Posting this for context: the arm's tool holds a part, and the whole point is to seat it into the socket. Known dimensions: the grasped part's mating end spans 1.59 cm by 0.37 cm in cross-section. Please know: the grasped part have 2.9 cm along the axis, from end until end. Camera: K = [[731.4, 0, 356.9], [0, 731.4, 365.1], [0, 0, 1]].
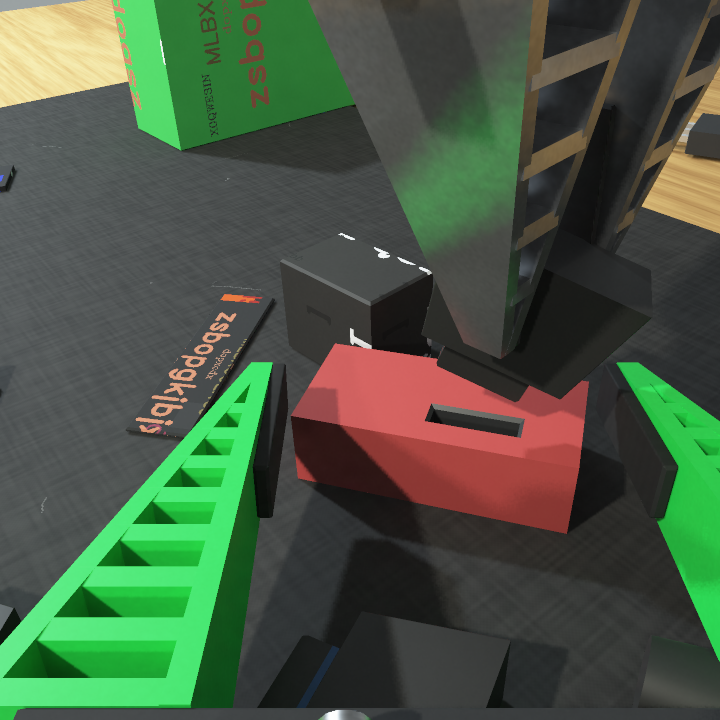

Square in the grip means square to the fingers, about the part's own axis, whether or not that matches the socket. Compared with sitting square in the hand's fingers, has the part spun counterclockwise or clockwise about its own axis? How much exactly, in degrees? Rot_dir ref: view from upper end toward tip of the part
25.0° counterclockwise
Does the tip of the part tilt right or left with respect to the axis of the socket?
left
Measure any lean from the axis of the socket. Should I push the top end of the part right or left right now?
Left
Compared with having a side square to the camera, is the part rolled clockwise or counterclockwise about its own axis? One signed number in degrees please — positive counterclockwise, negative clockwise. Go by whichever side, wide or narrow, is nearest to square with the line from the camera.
+8.9
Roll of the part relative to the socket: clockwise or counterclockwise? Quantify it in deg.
1.0° counterclockwise
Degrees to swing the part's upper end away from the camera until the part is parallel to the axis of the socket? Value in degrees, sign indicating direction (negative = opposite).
+3.1
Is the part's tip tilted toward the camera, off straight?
No.
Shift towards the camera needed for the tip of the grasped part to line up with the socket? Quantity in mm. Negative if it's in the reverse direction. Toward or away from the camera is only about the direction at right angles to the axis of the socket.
0
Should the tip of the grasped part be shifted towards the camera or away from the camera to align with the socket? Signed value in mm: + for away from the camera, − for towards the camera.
0
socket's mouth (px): (474, 419)
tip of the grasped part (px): (477, 378)
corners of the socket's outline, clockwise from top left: (434, 406), (520, 420), (517, 434), (429, 419)
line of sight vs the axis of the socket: 50.4°
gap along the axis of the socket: 10 mm
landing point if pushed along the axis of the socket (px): (474, 420)
